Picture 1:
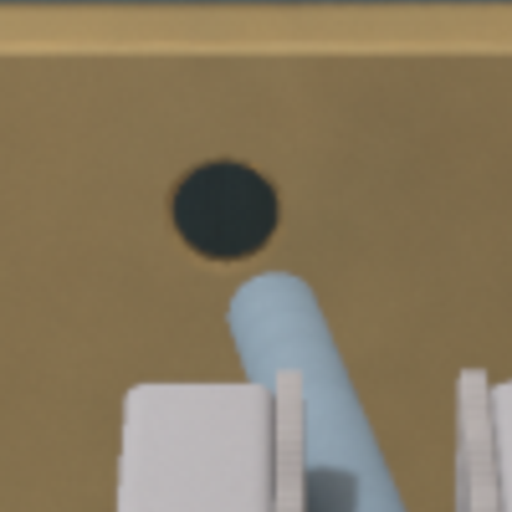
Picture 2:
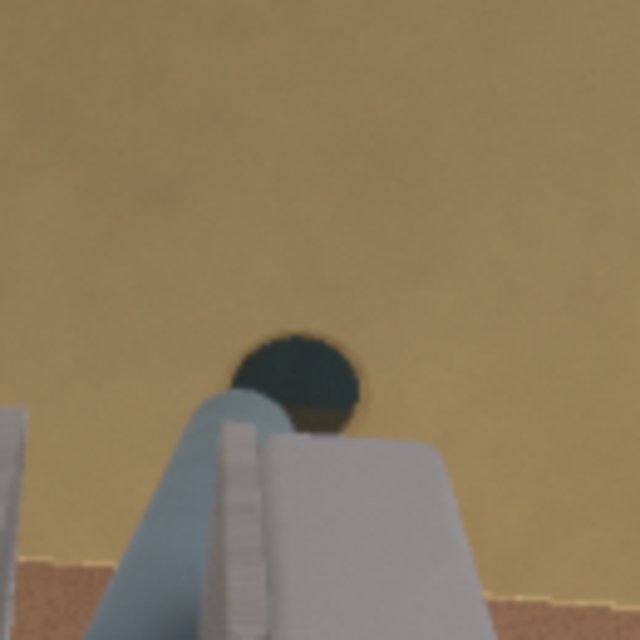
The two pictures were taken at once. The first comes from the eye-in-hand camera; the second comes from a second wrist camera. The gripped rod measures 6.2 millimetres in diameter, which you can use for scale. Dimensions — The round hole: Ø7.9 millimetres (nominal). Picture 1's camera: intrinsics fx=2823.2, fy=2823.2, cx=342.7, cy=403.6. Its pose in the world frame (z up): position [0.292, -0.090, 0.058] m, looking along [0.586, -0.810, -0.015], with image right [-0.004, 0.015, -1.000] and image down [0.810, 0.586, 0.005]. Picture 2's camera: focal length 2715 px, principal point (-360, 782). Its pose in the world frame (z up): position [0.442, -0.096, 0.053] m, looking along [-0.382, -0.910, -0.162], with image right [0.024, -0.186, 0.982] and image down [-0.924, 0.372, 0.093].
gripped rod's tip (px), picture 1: (273, 314)
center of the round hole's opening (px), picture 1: (225, 216)
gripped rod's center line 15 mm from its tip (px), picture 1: (310, 411)
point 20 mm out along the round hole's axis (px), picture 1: (218, 331)
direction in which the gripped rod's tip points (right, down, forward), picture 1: [-0.18, -0.44, 0.88]
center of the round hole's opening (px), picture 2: (293, 399)
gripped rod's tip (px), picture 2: (239, 440)
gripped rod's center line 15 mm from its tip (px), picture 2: (190, 550)
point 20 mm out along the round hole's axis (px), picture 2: (298, 546)
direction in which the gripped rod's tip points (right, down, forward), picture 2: [0.35, -0.49, 0.80]
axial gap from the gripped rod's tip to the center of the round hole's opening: 11.9 mm
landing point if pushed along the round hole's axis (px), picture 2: (240, 358)
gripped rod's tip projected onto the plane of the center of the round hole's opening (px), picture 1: (274, 247)
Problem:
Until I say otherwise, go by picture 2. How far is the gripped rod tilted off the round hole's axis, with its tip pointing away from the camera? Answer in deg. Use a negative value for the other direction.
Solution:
1.9
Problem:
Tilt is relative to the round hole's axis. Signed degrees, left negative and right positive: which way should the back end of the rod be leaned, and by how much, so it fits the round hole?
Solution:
+9.5°
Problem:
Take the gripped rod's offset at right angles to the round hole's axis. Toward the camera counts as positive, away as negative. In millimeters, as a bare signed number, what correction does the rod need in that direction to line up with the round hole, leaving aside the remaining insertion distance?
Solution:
-2.9
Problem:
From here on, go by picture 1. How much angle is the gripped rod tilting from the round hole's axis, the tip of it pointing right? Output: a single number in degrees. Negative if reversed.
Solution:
-9.7
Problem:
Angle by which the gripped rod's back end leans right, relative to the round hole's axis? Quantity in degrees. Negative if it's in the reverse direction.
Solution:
9.7
